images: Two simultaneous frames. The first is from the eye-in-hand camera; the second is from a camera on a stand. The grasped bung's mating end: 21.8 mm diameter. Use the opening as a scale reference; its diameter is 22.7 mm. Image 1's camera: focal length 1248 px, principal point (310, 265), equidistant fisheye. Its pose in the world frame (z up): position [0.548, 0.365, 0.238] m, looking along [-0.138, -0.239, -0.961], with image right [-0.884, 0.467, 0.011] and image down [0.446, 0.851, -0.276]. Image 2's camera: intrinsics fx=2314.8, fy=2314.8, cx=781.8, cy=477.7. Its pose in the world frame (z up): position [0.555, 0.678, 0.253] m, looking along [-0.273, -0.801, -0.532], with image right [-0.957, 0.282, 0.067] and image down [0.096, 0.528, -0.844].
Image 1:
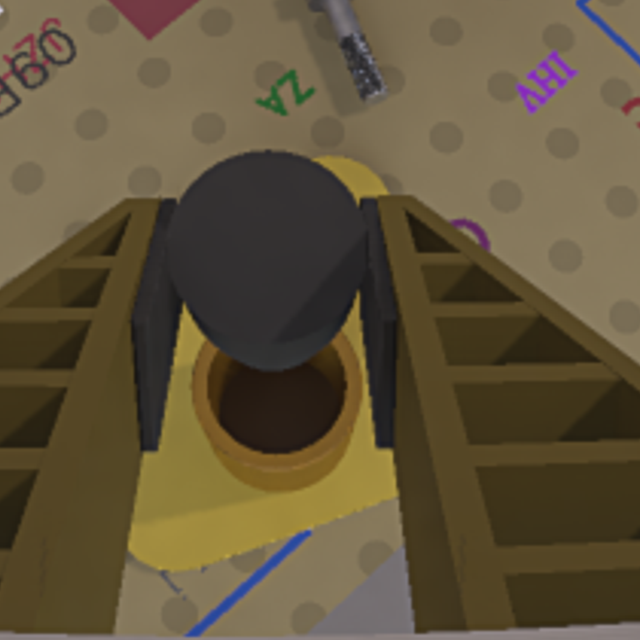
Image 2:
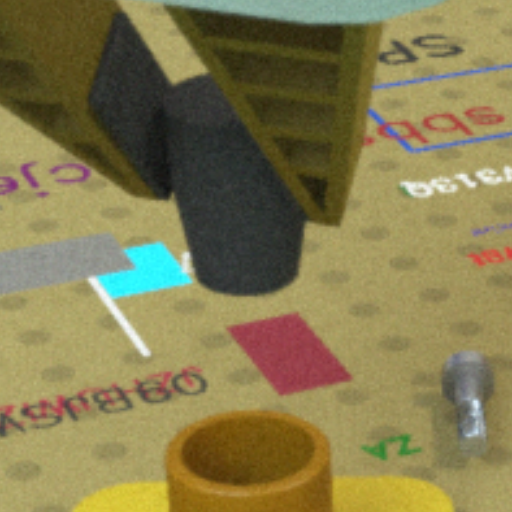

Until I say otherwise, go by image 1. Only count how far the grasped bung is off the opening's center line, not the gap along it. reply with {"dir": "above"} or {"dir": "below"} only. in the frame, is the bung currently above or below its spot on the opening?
{"dir": "above"}
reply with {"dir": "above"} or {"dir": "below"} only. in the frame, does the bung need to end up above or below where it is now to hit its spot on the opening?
{"dir": "below"}
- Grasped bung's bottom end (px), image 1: (272, 310)
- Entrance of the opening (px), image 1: (276, 385)
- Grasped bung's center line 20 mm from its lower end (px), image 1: (269, 271)
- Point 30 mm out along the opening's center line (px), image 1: (273, 345)
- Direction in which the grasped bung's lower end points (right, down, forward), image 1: [-0.01, 0.28, 0.96]
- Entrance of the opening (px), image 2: (248, 450)
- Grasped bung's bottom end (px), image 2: (247, 272)
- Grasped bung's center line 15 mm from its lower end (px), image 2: (242, 190)
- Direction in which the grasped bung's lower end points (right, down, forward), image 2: [-0.07, 0.84, 0.53]
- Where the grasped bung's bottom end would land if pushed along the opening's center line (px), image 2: (257, 436)
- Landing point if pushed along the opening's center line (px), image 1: (276, 357)
